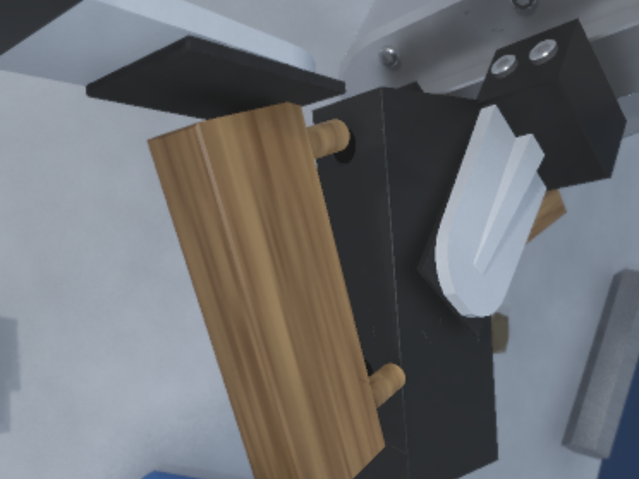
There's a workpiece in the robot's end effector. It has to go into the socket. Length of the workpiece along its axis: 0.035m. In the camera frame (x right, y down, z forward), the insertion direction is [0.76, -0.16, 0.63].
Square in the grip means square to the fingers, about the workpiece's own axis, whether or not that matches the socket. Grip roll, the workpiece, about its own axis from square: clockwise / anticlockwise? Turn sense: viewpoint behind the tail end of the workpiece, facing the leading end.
anticlockwise
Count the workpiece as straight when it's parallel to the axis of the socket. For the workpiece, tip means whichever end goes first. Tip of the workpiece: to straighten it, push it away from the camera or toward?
Toward
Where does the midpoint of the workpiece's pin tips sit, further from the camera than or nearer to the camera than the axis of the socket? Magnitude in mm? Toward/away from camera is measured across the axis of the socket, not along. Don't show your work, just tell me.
nearer, 9.7 mm
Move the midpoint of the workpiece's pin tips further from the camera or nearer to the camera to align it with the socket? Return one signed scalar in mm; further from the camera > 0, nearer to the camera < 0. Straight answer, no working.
9.7
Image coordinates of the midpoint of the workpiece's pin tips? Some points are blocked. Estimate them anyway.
(368, 261)
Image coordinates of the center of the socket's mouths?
(351, 263)
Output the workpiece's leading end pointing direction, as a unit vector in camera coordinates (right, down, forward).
[0.60, -0.39, 0.69]
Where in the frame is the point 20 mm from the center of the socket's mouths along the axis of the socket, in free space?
(268, 271)
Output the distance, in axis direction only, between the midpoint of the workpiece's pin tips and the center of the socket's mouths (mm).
5.8 mm
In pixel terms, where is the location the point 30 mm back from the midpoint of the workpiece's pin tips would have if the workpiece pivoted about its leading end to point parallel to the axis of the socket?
(223, 276)
